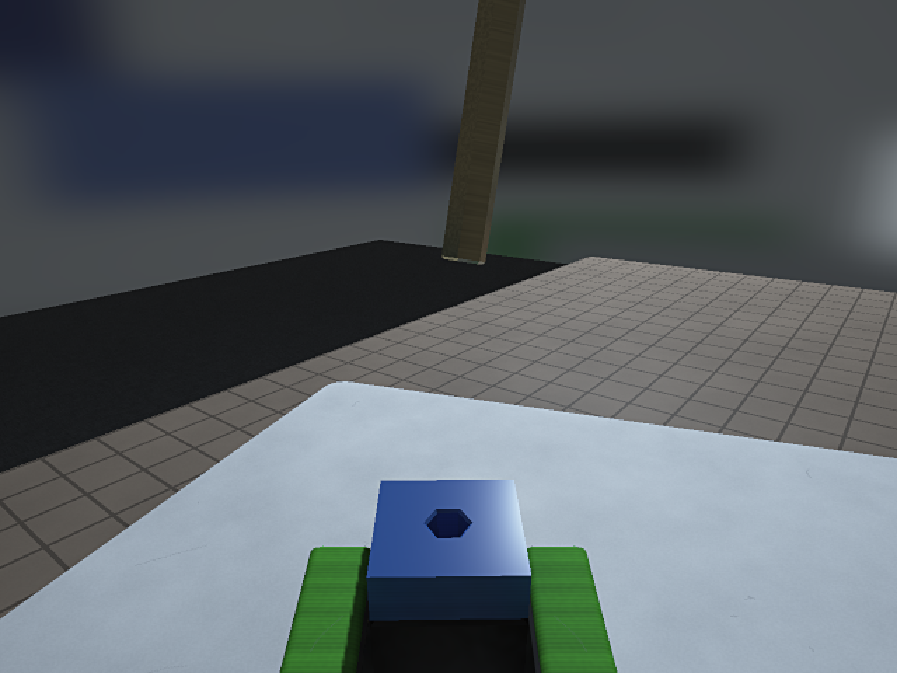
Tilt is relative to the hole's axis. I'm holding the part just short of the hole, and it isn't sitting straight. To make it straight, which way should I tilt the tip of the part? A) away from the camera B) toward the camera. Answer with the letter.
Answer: A

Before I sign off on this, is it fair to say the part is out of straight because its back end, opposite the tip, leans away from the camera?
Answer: Yes

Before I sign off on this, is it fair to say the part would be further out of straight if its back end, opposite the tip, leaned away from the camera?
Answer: Yes

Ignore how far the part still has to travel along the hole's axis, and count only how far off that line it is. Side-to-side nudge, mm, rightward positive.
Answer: -2 mm

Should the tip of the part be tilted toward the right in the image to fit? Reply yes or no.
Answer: yes

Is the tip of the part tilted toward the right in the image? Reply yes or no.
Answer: no

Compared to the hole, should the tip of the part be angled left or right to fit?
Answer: Right.
